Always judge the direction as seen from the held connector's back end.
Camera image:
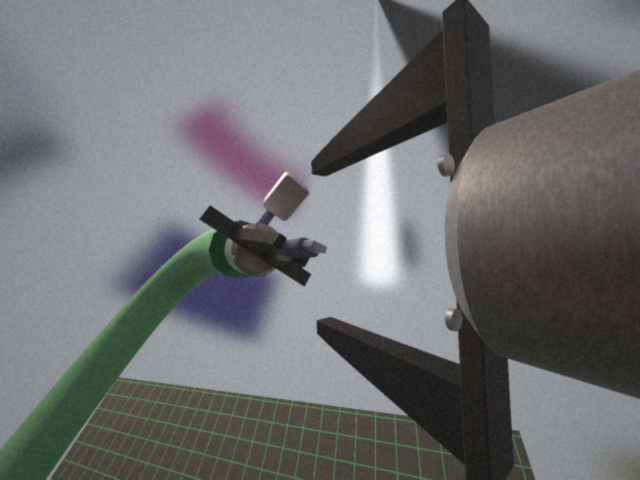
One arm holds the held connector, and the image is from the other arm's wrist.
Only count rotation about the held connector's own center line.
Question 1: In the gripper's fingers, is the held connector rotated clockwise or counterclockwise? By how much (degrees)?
clockwise, 10 deg

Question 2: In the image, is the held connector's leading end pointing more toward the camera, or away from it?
toward

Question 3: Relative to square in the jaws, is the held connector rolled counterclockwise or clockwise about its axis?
clockwise
